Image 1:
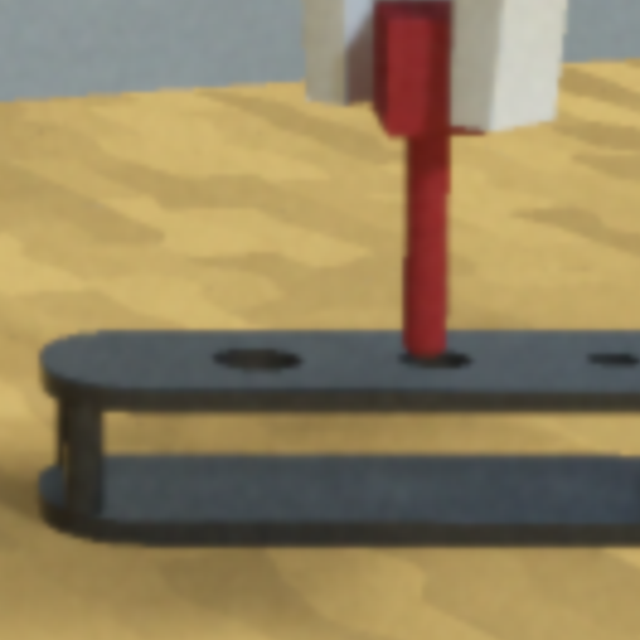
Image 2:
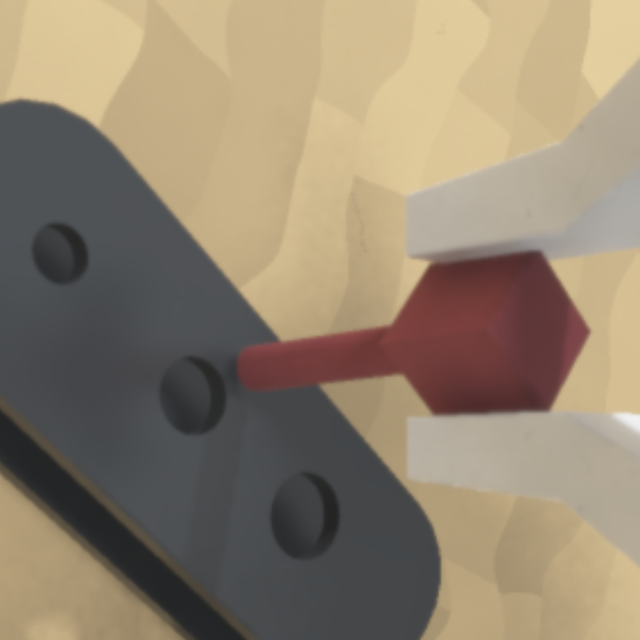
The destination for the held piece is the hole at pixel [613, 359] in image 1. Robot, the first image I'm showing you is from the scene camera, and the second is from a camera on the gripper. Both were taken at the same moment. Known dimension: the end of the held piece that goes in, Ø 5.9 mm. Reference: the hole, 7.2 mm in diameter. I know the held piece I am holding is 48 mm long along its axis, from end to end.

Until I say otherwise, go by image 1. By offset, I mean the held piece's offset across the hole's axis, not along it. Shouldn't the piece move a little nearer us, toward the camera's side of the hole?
No
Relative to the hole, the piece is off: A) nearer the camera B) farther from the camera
A
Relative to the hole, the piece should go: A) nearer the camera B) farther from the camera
B
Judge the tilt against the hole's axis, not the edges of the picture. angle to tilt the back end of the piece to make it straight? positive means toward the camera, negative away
-4°
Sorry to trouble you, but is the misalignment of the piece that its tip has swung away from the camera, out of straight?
Yes
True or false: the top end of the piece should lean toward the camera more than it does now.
False
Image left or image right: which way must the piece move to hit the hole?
Image right
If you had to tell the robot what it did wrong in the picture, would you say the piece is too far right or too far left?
I'd say it's too far left.
